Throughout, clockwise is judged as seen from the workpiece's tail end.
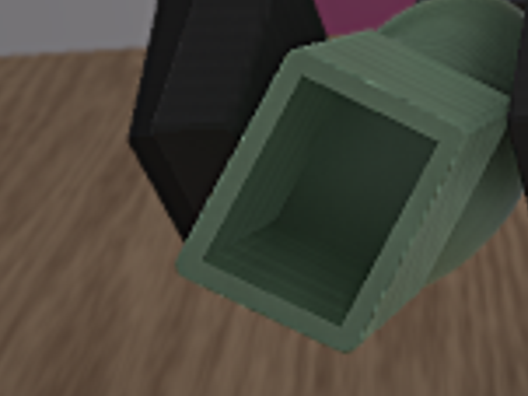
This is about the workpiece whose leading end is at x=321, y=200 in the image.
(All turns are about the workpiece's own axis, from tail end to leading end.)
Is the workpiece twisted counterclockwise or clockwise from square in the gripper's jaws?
counterclockwise
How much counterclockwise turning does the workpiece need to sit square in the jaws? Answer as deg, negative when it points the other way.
-27
